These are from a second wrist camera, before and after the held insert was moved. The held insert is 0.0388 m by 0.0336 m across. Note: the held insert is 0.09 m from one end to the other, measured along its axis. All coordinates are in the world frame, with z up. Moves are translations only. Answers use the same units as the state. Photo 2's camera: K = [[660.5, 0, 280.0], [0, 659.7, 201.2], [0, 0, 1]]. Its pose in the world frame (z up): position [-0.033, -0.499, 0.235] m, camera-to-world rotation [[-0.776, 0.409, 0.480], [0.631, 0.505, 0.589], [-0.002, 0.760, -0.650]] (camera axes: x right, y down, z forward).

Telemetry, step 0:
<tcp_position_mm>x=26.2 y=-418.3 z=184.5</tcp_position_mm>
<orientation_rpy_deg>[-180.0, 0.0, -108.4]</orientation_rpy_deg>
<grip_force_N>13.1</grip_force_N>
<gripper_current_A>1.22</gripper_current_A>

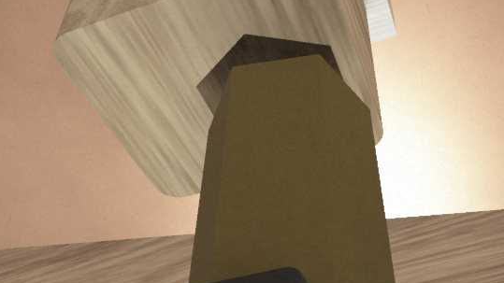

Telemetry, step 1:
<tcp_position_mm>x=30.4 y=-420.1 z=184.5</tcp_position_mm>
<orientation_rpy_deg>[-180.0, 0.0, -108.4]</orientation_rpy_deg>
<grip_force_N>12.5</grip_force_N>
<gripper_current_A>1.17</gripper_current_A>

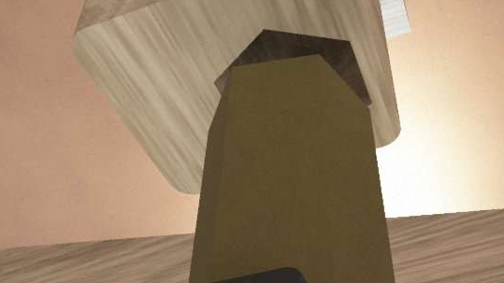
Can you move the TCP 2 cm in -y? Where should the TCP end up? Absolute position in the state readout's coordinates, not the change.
x=30.4 y=-440.1 z=184.5
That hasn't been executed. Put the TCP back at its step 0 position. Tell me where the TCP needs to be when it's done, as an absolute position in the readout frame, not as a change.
x=26.2 y=-418.3 z=184.5
